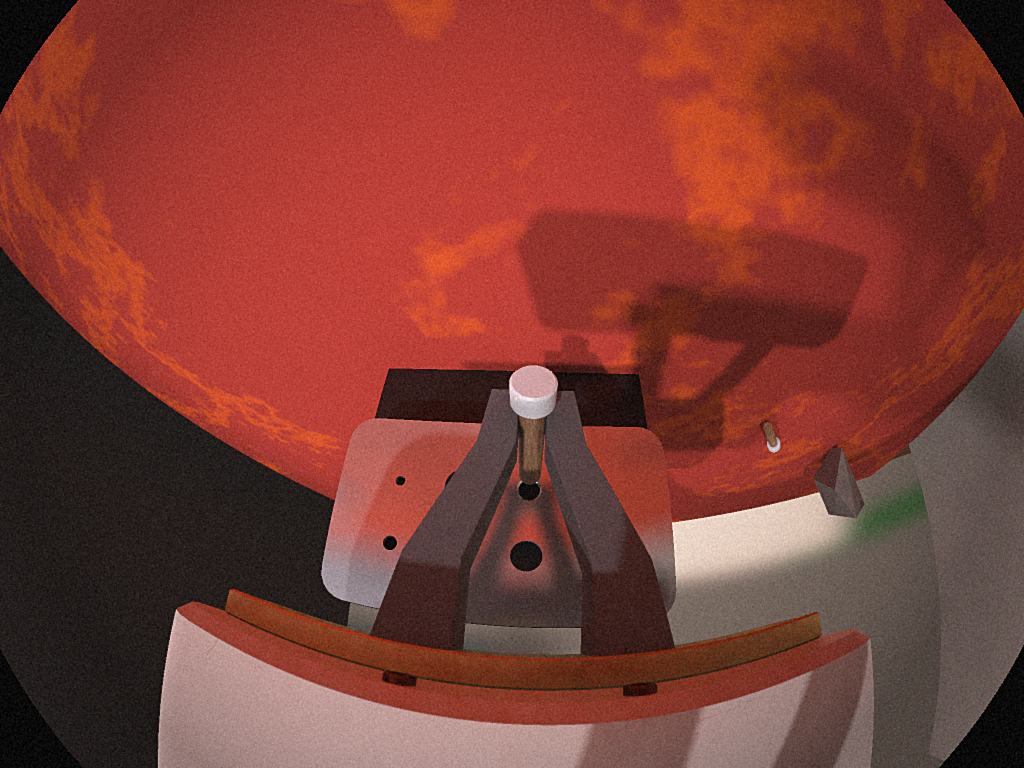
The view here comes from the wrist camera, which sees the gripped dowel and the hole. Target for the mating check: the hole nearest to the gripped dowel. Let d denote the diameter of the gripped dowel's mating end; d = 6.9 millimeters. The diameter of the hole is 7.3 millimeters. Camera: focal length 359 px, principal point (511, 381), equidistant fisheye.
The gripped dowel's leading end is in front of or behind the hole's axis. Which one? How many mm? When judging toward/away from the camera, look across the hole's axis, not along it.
2 mm behind
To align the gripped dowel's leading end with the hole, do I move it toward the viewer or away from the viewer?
Toward
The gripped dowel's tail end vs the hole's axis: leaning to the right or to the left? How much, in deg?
0.4° right
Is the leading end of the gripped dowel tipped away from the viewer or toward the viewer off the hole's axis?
Toward
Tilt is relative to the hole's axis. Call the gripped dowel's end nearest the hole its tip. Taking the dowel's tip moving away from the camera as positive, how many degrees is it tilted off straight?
-8.1°
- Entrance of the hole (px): (529, 489)
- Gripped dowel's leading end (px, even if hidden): (529, 475)
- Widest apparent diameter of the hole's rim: 22 px
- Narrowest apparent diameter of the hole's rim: 21 px
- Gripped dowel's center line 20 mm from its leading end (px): (531, 441)
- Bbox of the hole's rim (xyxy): [518, 479, 540, 499]
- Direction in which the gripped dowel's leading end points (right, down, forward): [0.02, 0.67, 0.74]
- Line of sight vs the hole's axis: 17.2°
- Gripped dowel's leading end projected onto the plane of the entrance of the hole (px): (529, 483)
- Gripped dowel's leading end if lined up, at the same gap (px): (529, 482)
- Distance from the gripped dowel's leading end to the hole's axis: 2 mm
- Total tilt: 8.1°
